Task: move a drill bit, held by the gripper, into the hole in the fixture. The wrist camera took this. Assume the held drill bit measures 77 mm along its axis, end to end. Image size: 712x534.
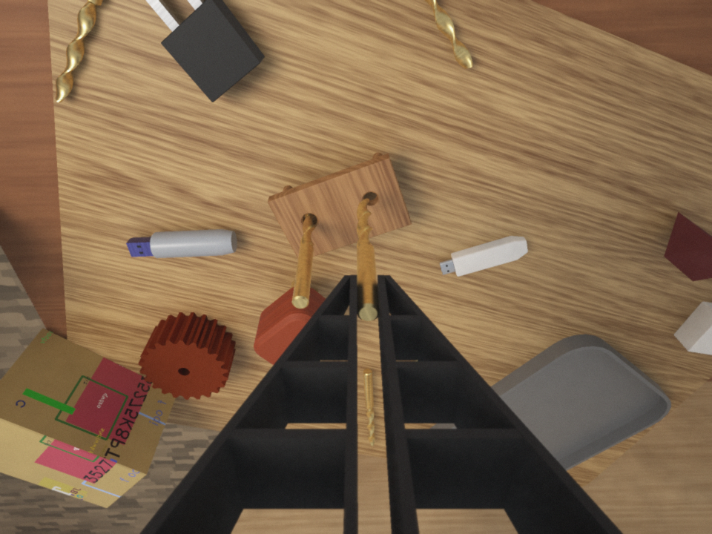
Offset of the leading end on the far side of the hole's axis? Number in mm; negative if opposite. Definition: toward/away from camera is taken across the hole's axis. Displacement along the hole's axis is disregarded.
-5.2

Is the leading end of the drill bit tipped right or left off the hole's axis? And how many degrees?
1 degree right

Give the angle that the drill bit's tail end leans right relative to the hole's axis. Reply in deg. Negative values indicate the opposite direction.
-1

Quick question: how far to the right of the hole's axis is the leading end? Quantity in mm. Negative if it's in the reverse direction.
-3.1

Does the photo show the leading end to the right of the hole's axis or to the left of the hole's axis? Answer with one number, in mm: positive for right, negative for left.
-3.1

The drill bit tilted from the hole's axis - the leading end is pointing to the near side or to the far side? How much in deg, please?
6 degrees to the far side

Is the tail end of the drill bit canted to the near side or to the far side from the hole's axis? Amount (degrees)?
6 degrees to the near side

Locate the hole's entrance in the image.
(370, 199)

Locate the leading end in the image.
(363, 203)

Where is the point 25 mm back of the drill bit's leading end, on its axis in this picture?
(364, 228)

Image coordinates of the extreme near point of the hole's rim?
(370, 192)

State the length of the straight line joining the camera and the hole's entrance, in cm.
19.4 cm

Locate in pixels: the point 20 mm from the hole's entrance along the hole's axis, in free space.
(373, 222)

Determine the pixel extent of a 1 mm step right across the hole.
2.3

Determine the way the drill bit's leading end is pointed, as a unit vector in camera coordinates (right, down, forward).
[0.00, -0.49, 0.87]

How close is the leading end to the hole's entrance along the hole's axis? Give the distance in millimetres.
12.8 mm

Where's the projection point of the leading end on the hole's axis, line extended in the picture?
(372, 213)

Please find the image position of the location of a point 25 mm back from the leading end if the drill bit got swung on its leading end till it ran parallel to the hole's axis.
(366, 234)

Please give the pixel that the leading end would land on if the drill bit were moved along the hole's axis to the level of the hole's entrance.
(362, 189)
